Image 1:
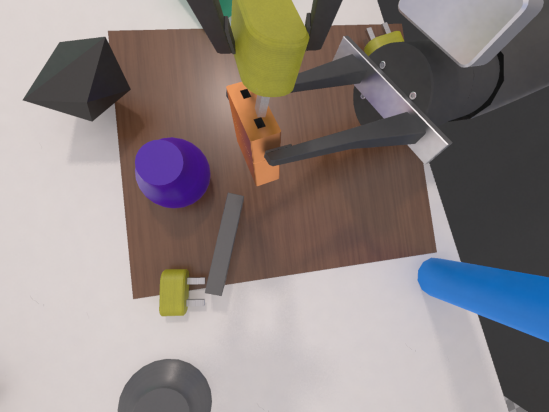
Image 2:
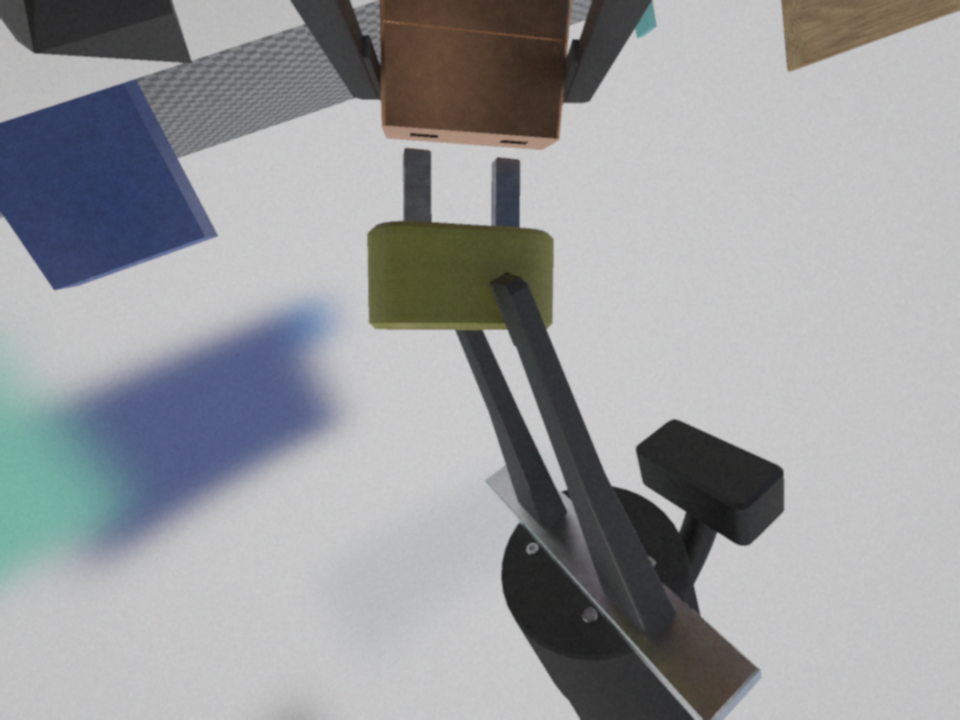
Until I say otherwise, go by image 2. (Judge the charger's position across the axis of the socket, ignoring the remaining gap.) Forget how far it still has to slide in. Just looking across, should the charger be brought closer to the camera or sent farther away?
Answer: farther away

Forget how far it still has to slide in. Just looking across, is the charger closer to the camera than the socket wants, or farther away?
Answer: closer

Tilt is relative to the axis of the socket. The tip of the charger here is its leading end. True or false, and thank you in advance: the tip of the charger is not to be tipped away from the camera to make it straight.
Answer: True

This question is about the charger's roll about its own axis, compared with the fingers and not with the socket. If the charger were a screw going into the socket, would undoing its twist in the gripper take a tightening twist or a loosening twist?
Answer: It would take a tightening twist of 13.7 degrees.

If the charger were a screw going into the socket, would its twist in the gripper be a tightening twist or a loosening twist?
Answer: It would be a loosening twist of 13.7 degrees.

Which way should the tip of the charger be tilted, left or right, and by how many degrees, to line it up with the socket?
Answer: Right, 2.0 degrees

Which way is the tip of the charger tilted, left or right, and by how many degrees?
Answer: Left, 2.0 degrees

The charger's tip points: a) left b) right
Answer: a

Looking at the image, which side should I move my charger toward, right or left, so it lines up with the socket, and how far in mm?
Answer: Right, 1.6 mm

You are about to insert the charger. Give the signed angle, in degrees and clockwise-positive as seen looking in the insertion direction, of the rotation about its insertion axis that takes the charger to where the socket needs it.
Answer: -7.4°
